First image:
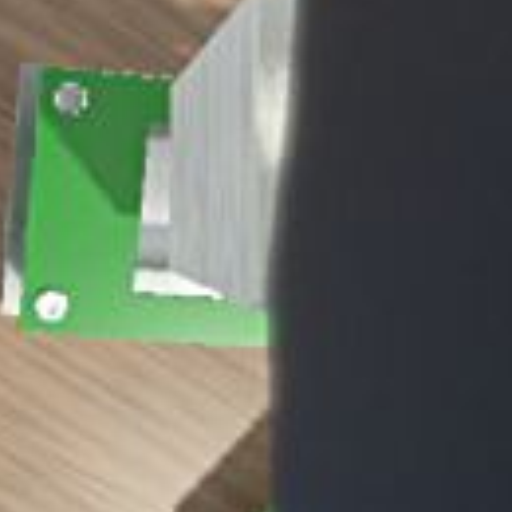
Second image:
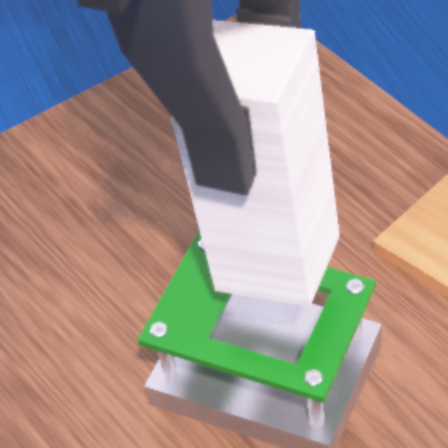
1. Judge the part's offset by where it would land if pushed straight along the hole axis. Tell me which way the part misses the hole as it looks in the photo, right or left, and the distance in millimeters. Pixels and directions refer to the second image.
Right, 4.8 millimeters

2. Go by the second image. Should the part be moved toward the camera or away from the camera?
toward the camera

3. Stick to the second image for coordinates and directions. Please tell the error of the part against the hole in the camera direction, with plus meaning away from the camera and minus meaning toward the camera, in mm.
+6.4 mm

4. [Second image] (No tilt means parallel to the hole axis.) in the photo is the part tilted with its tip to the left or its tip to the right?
right

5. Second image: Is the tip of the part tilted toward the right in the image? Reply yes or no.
yes

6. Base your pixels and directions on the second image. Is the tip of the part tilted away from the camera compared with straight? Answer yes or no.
no

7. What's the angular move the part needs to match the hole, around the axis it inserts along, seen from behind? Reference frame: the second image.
4 degrees clockwise

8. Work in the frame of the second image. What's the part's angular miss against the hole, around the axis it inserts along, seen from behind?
4 degrees counterclockwise

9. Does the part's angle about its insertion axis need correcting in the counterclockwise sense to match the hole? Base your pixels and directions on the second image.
No.
